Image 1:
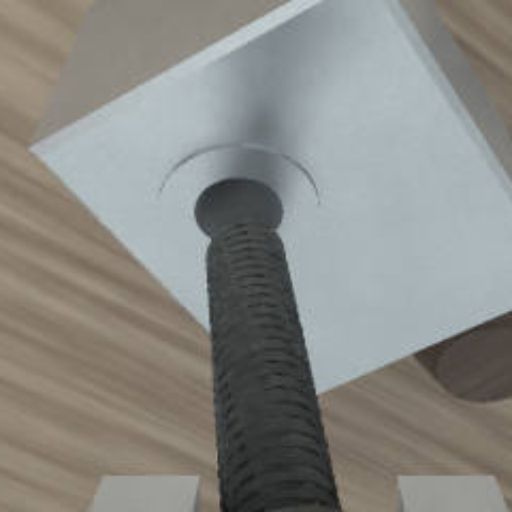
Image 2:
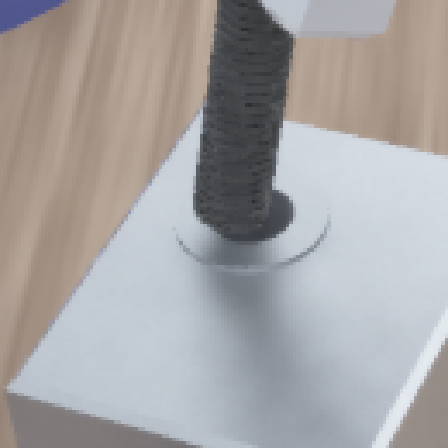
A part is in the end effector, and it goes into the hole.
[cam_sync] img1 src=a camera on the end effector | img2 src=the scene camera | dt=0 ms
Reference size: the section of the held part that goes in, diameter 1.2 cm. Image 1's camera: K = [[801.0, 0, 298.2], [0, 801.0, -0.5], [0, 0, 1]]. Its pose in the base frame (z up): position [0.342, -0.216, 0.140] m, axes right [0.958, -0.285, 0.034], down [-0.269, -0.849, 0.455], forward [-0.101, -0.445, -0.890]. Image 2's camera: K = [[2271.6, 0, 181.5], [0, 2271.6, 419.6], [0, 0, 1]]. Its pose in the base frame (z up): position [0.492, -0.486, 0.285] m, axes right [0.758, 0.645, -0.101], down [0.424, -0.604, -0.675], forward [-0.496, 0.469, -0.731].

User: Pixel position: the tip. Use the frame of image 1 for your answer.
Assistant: (245, 253)
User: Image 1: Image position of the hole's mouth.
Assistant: (238, 212)
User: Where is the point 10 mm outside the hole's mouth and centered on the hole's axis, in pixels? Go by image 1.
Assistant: (236, 262)
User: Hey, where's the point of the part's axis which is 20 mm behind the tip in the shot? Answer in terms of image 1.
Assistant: (258, 351)
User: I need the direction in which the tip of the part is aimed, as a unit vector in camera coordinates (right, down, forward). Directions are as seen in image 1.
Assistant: [-0.15, -0.31, 0.94]
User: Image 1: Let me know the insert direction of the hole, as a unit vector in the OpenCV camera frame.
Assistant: [-0.03, -0.45, 0.89]
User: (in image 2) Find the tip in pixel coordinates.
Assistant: (230, 209)
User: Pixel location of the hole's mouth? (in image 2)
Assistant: (251, 213)
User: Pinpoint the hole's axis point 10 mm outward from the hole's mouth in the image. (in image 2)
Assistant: (246, 165)
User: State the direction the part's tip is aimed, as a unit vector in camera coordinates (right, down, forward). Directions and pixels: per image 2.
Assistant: [-0.09, 0.66, 0.74]
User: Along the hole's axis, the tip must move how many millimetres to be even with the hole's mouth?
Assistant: 4 mm
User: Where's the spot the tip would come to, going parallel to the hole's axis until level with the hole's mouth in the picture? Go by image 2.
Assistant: (232, 228)
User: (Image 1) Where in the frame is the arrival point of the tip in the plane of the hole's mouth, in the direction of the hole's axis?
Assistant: (245, 234)
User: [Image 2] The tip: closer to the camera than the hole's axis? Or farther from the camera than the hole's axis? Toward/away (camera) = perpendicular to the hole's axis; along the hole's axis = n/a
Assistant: closer
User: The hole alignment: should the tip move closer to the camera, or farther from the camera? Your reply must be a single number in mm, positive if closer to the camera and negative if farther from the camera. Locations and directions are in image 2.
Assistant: -3
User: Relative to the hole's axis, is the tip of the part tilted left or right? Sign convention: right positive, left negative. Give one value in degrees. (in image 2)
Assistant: -11
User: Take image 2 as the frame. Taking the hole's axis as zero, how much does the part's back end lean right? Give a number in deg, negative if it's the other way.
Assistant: 11
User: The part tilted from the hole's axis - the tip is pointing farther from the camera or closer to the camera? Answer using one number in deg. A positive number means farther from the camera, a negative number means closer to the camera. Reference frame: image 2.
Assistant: 2
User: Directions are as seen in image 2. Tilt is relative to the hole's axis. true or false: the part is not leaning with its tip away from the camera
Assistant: false
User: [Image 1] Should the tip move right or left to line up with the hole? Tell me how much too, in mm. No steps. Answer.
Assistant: 1 mm left
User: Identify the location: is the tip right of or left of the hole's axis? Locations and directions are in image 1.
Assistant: right
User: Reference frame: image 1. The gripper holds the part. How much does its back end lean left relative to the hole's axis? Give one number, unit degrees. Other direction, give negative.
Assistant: -6
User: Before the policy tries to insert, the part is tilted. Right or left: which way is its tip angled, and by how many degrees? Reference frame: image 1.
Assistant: Left, 6 degrees
